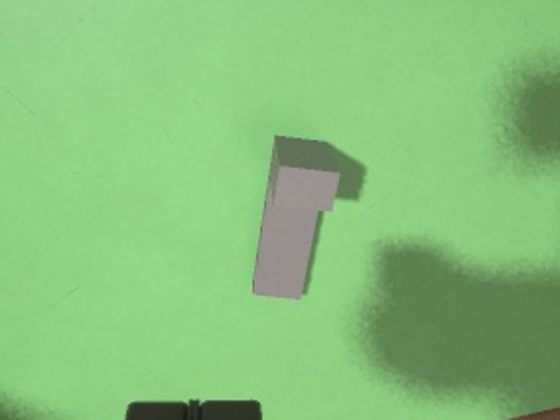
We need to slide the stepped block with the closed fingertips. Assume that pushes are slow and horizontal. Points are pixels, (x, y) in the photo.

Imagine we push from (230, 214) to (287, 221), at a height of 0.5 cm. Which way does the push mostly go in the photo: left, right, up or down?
right

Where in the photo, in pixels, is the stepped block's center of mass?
(293, 204)

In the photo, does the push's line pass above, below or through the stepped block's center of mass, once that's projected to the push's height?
Below it

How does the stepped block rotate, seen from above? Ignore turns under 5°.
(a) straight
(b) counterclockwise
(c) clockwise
b
